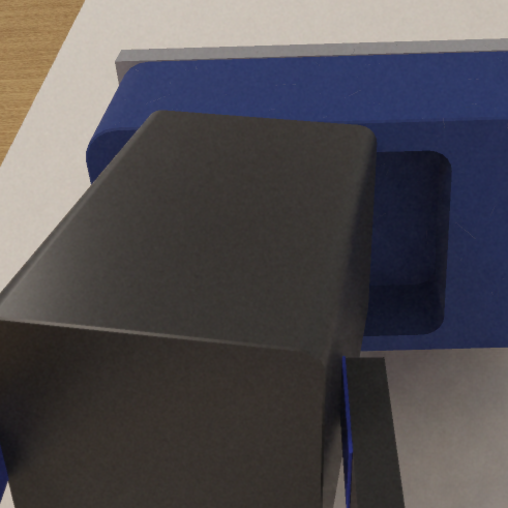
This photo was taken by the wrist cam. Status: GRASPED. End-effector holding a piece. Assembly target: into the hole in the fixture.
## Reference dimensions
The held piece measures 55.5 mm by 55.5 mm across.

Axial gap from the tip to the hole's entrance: 6.8 mm
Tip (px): [262, 219]
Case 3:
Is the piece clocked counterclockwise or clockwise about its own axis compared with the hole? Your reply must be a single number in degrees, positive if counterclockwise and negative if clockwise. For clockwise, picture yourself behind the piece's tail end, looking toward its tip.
-3
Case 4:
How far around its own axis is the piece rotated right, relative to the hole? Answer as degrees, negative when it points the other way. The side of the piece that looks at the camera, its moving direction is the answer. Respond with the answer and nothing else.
3
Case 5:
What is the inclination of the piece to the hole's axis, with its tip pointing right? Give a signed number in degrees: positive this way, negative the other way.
8
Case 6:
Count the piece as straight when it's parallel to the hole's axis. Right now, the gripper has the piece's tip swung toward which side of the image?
Right
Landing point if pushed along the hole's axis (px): [264, 205]
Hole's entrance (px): [336, 251]
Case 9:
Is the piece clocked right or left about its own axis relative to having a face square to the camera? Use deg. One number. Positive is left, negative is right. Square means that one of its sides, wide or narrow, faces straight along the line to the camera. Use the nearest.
21
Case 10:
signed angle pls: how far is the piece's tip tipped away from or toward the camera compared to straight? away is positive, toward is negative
+2°
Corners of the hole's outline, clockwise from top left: [214, 156], [453, 149], [443, 334], [236, 339]
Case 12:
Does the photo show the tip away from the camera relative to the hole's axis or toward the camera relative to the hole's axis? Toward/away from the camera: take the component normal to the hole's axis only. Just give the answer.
Toward
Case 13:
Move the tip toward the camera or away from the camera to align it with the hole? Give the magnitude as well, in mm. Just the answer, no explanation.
13.3 mm away
